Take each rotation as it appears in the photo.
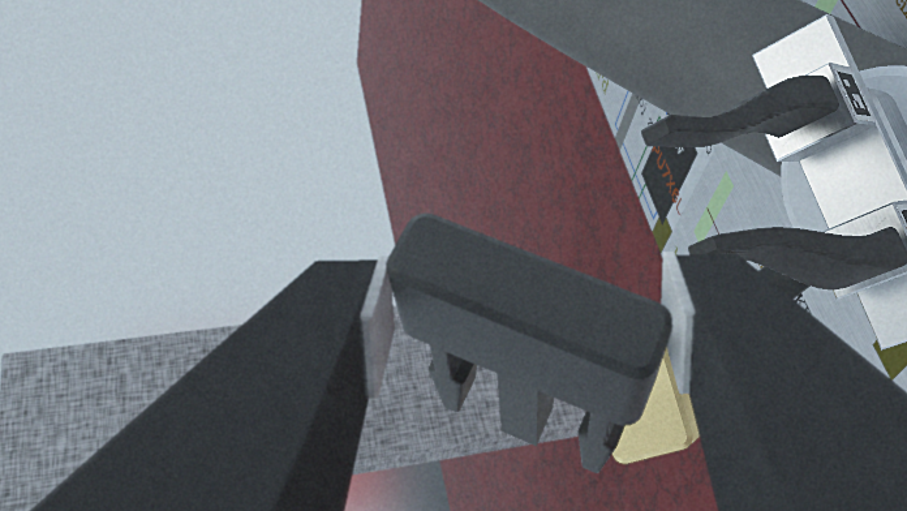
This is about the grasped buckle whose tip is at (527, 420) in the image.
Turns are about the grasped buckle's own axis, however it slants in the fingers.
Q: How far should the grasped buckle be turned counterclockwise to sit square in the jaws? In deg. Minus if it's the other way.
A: 25
